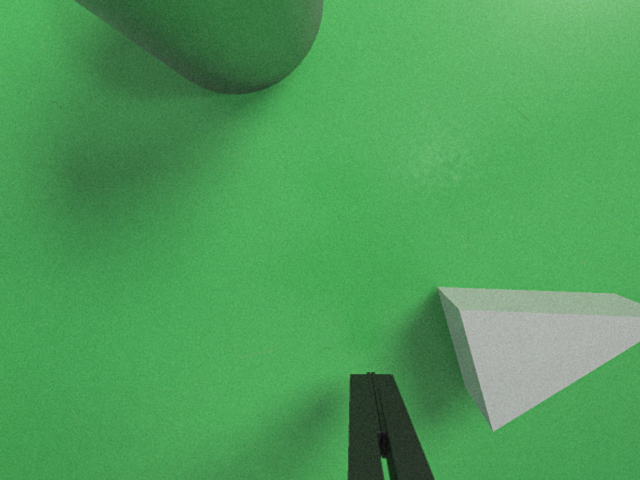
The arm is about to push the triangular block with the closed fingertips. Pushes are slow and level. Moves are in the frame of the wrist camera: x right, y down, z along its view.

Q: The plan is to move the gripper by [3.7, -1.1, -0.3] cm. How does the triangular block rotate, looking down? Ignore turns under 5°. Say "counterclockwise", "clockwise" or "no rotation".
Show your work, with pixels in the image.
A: The push goes from [370, 382] to [490, 351].
In the image, it goes mostly right.
The center of mass is at [521, 337]. Projected to the push's height, it's at [525, 341].
The push's line passes through the center of mass.
Pushing right, through the center of mass, slides it with almost no turn.
Answer: no rotation
